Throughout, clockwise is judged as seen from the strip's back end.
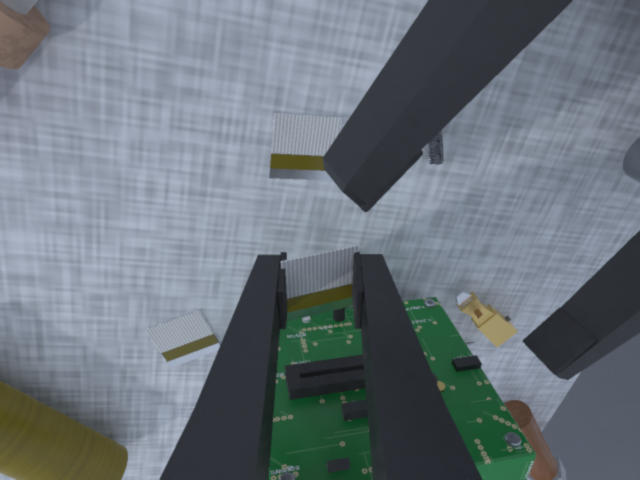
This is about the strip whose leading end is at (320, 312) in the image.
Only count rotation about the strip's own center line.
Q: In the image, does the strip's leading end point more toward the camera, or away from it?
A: Away

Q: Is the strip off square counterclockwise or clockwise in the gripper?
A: Counterclockwise
